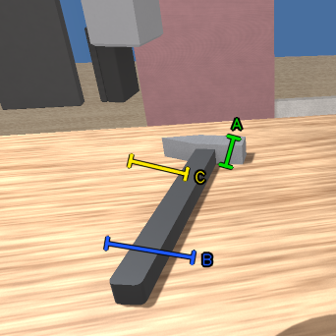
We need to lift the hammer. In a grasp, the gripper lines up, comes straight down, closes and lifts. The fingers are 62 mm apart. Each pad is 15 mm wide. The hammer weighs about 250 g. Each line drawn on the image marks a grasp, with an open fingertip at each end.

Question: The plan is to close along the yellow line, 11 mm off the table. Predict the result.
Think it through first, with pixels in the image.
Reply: Open fingertips: (130, 160) and (186, 173)
Way in: a finger hits the hammer at (190, 165).
Answer: A finger hits the hammer on the way in.
